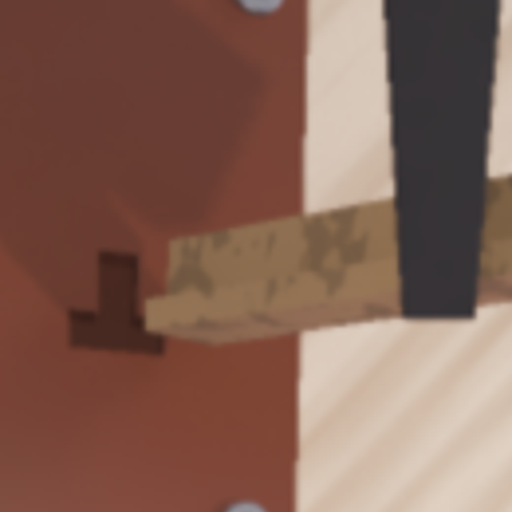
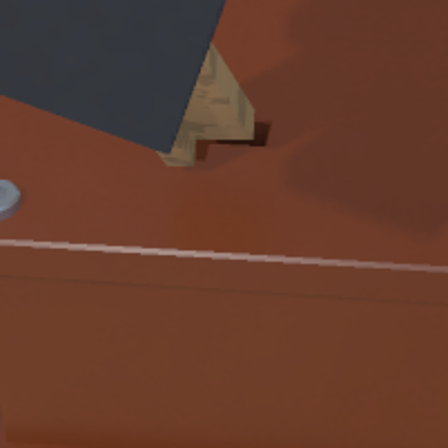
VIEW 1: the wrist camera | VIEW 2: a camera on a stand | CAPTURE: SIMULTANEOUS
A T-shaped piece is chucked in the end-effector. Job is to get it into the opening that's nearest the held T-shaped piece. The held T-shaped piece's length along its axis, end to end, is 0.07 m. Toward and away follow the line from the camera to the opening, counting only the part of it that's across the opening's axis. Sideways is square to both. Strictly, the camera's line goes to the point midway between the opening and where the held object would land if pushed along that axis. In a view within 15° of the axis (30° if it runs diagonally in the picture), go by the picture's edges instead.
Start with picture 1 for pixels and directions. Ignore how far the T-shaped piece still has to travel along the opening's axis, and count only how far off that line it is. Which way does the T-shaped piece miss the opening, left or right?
right
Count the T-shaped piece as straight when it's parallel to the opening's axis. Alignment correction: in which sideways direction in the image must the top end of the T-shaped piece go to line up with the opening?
Left
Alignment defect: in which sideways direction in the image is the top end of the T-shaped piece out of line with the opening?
Right
